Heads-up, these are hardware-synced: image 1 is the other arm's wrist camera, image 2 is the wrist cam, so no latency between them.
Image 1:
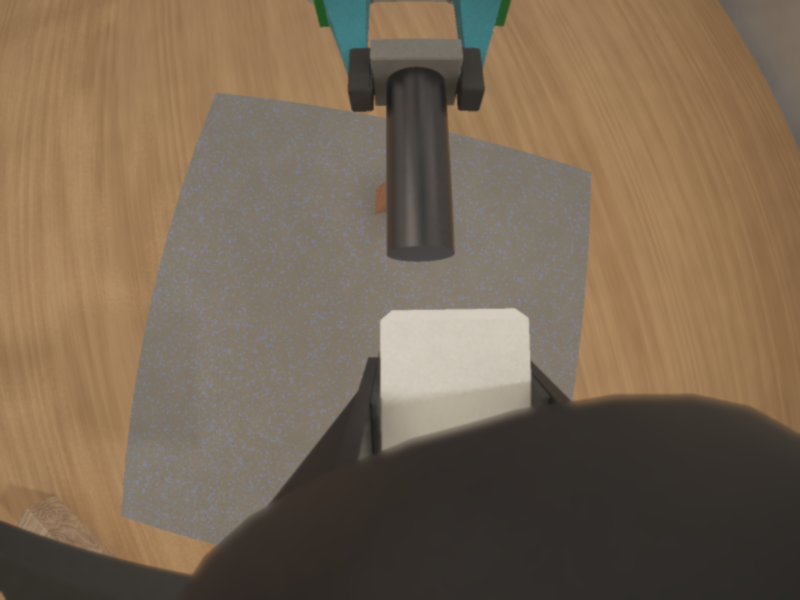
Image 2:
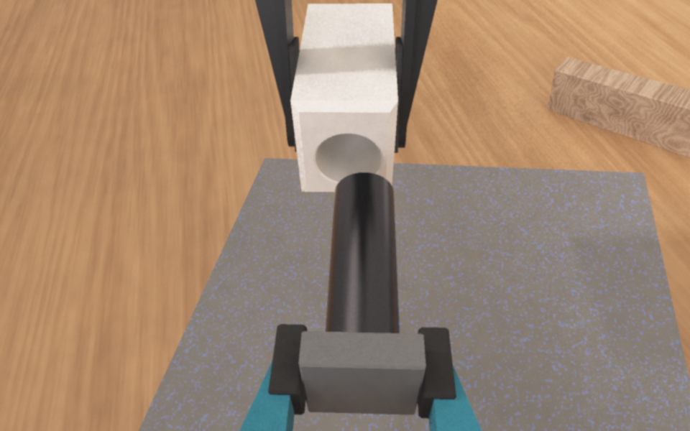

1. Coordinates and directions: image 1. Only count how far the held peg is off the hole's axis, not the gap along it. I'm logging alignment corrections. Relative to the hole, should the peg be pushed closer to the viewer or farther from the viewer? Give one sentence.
It should be pushed farther from the viewer.
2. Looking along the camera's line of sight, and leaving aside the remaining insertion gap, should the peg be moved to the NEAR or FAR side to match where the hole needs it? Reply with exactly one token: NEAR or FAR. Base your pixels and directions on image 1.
FAR
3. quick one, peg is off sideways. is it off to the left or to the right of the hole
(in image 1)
to the left
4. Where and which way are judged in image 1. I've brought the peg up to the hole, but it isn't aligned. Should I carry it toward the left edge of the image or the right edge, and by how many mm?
The right edge, 5.3 mm
